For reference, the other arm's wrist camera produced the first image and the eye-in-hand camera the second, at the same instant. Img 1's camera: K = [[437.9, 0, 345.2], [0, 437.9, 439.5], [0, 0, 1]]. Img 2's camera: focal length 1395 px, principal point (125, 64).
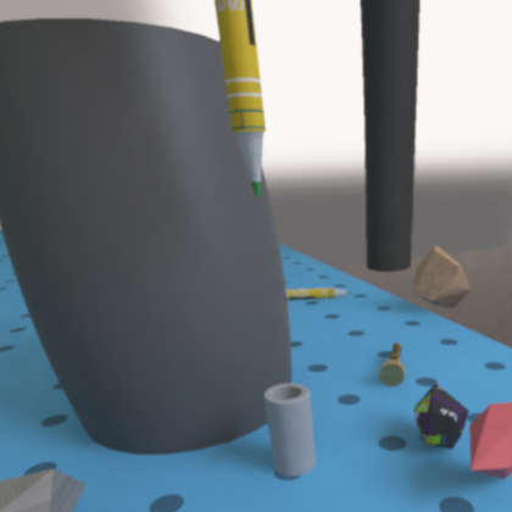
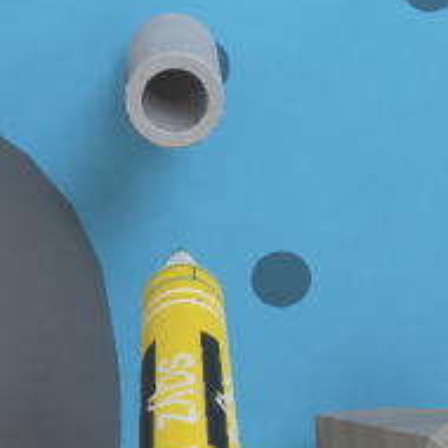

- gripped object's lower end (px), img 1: (257, 196)
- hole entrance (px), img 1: (286, 392)
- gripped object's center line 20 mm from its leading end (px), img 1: (247, 114)
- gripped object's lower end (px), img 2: (180, 250)
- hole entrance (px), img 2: (174, 101)
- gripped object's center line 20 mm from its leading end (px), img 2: (183, 314)
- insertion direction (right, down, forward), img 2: [0.02, -0.24, 0.97]
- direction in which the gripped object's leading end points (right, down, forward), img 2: [0.02, -0.24, 0.97]
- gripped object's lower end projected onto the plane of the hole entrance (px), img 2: (175, 111)
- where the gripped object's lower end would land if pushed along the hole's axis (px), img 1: (282, 392)

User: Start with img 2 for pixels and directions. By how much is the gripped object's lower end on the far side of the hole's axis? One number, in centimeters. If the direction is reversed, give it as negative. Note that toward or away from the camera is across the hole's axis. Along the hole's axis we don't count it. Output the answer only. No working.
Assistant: 0.18
